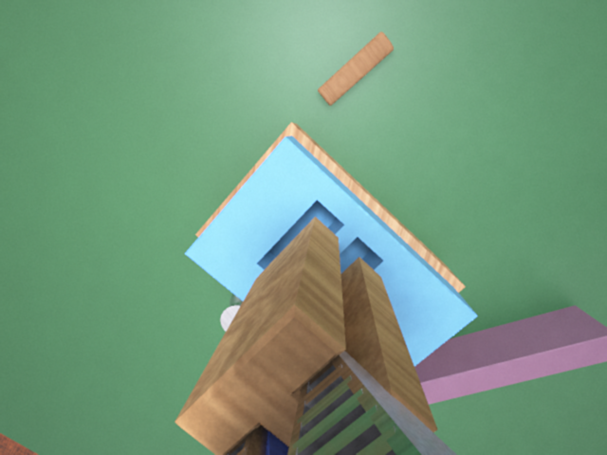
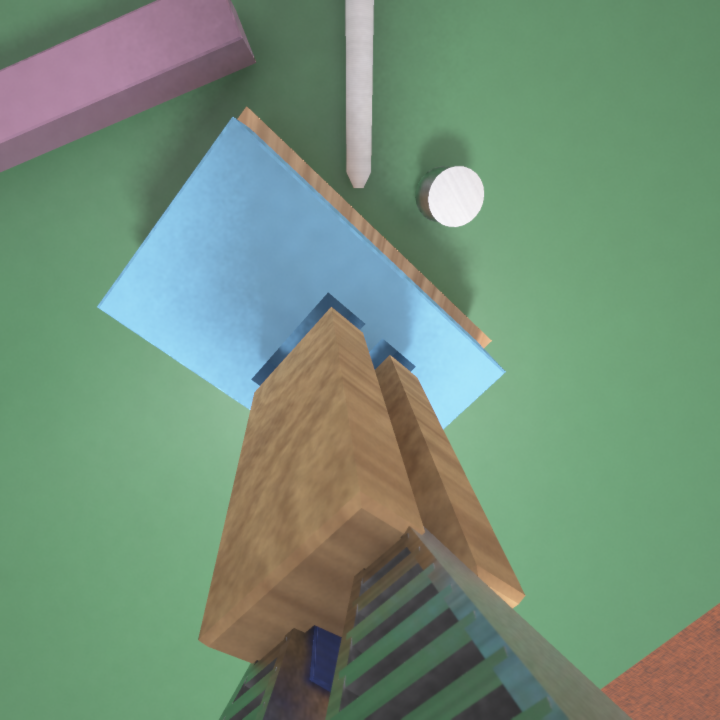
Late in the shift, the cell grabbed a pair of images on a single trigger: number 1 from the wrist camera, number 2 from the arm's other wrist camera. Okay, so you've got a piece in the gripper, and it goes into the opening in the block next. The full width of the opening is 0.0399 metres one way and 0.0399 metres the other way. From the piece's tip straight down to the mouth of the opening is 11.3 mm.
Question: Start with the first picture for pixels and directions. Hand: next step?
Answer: Move the piece 2 mm to the near side. Then push it straight in.
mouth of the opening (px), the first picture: (319, 262)
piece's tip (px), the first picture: (317, 276)
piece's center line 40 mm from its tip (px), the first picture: (312, 328)
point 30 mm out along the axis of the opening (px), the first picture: (318, 293)
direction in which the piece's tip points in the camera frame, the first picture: [0.08, -0.24, 0.97]
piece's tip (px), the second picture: (336, 383)
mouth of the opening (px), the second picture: (334, 373)
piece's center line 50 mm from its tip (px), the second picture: (351, 497)
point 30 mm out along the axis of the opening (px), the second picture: (337, 419)
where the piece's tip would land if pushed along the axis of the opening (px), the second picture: (335, 368)
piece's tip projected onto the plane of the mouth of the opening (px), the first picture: (318, 266)
